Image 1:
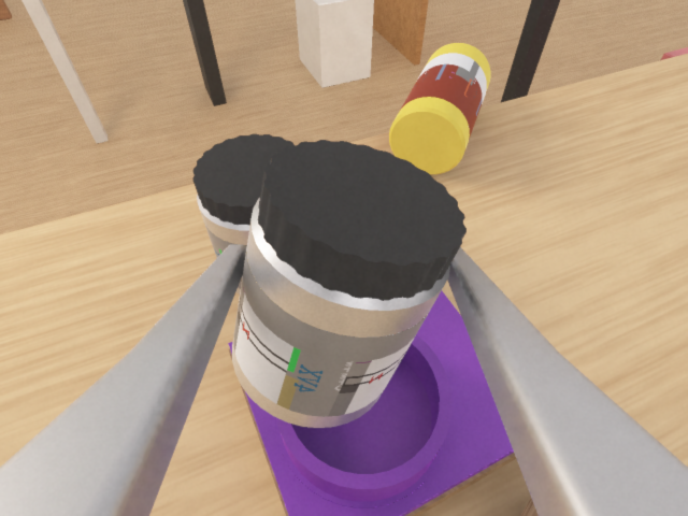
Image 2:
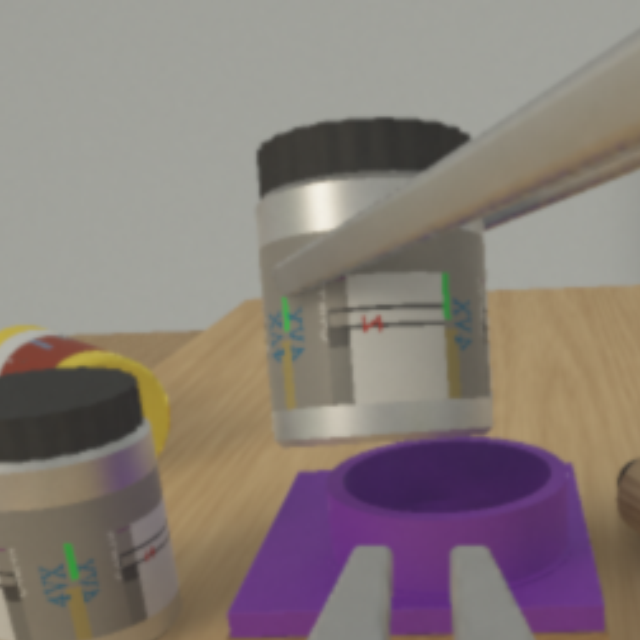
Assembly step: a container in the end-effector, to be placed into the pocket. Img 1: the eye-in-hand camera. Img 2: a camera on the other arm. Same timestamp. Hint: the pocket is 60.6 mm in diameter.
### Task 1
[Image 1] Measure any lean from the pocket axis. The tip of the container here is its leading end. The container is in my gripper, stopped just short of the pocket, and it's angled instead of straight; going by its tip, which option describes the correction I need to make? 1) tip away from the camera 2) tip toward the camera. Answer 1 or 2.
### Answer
1
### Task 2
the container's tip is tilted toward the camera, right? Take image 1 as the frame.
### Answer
yes
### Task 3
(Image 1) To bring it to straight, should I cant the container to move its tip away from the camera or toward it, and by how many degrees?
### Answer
Tip away from the camera, 9°
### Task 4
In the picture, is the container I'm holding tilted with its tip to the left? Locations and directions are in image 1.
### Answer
Yes
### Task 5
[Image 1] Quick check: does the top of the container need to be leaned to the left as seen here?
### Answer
Yes.
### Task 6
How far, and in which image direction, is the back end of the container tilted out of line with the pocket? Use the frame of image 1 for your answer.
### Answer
15° to the right
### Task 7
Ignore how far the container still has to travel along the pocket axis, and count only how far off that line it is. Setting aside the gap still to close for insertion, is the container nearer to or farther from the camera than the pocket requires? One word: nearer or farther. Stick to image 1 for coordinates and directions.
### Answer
farther
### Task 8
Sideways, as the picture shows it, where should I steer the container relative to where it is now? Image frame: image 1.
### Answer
Further right
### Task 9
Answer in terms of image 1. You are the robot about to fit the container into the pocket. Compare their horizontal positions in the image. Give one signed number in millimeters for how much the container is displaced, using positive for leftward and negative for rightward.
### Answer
+19.6 mm
